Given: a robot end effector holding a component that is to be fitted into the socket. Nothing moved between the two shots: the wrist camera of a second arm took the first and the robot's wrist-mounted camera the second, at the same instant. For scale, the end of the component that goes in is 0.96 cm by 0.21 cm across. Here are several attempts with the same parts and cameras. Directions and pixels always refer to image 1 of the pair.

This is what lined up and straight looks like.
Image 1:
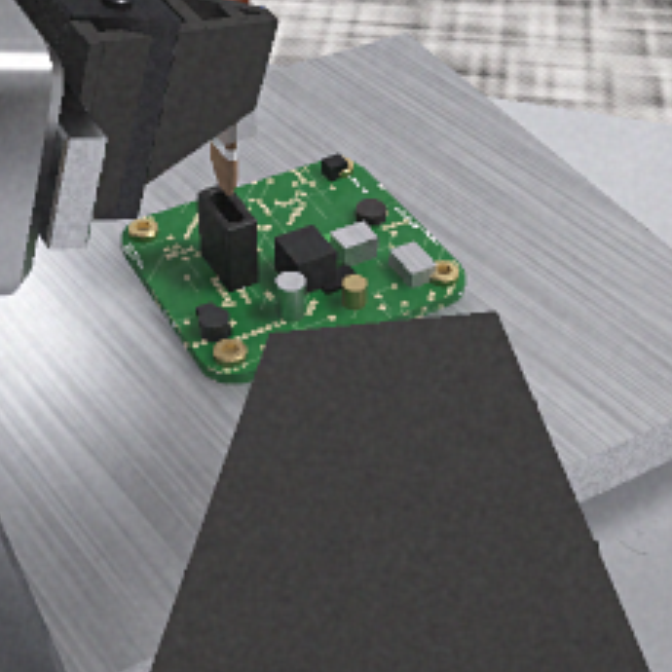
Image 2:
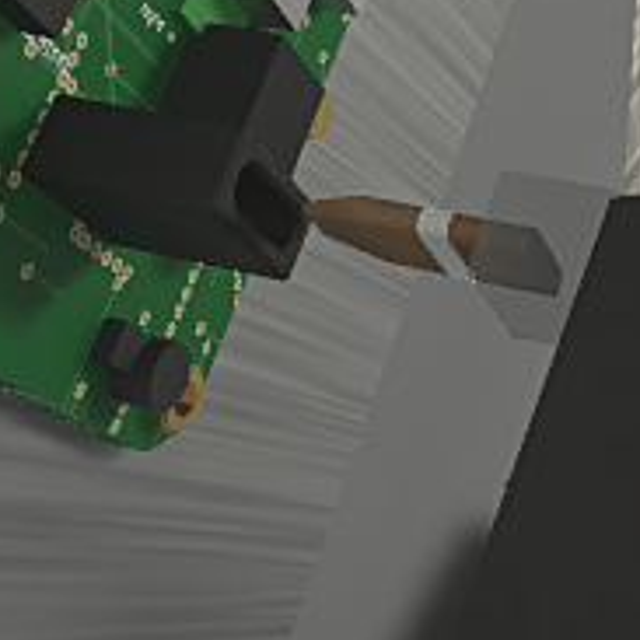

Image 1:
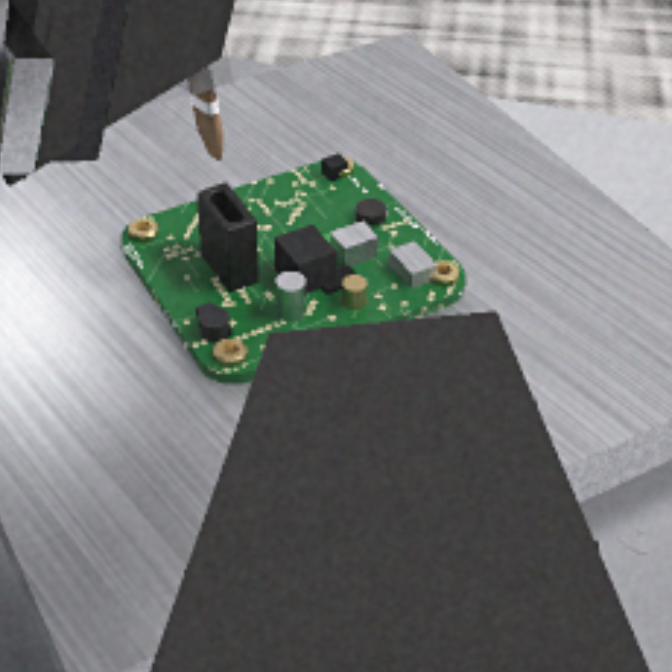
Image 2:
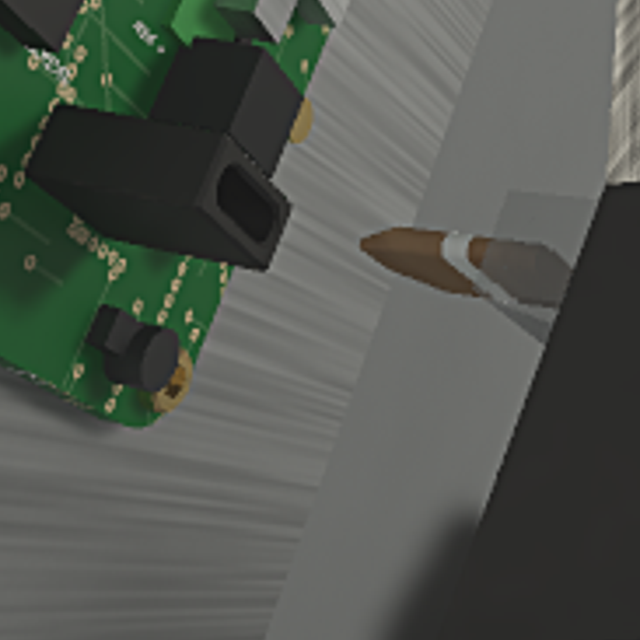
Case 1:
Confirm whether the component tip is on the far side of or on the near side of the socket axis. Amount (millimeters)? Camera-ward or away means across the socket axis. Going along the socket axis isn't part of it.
Near side, 0.7 mm

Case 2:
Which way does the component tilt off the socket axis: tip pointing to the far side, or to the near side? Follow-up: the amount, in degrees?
Near side, 14°
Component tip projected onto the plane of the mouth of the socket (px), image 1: (218, 208)

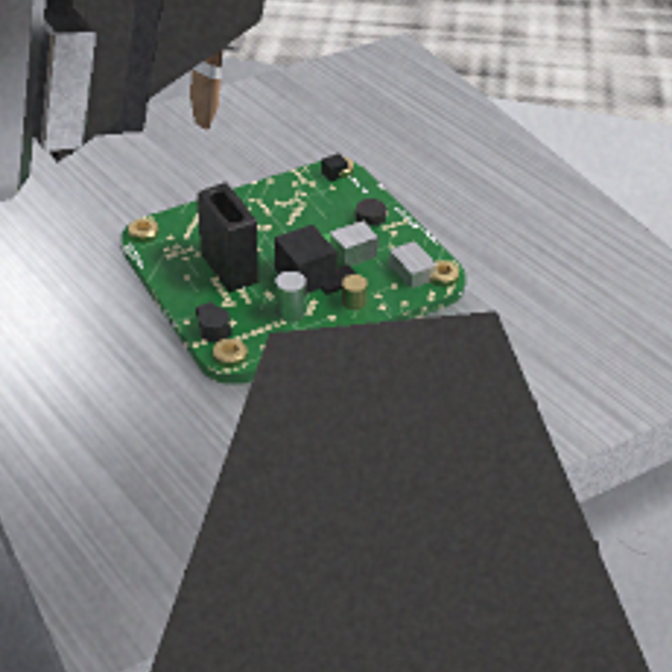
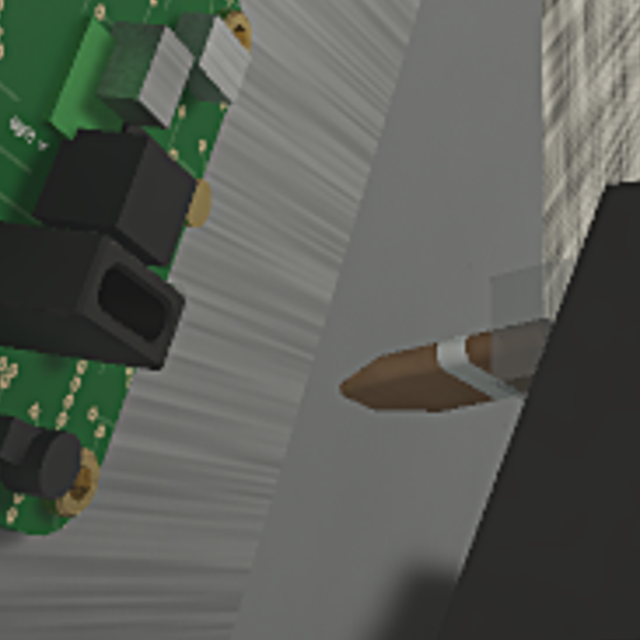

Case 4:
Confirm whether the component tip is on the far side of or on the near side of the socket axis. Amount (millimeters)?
Near side, 2.2 mm

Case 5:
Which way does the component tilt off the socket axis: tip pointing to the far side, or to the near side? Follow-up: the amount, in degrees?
Near side, 20°
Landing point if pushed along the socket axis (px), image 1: (207, 213)
